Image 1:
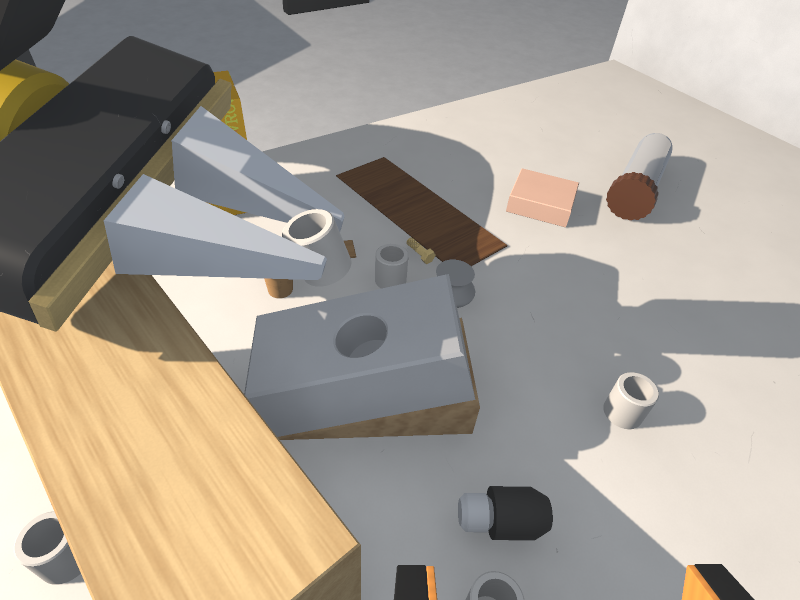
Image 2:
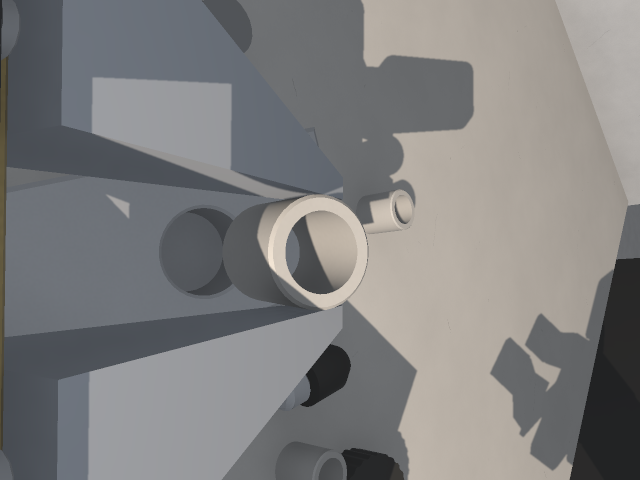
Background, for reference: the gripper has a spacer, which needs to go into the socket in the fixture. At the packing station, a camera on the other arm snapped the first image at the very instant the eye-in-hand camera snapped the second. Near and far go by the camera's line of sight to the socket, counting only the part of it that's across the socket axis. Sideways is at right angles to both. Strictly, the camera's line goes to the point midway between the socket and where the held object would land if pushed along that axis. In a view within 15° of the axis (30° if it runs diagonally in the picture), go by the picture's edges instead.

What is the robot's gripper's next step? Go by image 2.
It's lined up and straight, so push it straight in.
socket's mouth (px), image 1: [360, 334]
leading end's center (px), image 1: [326, 267]
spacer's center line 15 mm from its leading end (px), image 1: [314, 241]
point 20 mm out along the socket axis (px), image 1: [347, 306]
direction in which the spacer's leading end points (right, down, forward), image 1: [0.23, 0.66, 0.71]
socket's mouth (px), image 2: [206, 251]
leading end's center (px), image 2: [268, 252]
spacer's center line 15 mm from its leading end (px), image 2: [302, 252]
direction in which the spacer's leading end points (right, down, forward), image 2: [-0.50, 0.02, 0.86]
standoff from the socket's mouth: 44.8 mm
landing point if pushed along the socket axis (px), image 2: [202, 252]
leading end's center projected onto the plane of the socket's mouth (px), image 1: [358, 334]
